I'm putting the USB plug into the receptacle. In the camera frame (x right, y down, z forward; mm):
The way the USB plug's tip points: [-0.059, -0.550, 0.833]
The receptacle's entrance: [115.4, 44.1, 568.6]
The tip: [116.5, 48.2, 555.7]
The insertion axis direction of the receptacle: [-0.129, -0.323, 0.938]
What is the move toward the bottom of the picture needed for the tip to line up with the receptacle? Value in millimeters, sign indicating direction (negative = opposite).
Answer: 0.3

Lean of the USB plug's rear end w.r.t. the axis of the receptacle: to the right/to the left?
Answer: left

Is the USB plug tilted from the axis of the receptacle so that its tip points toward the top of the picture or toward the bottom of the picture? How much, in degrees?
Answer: 14° up

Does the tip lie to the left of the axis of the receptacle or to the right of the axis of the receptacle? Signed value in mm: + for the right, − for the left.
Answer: -0.6
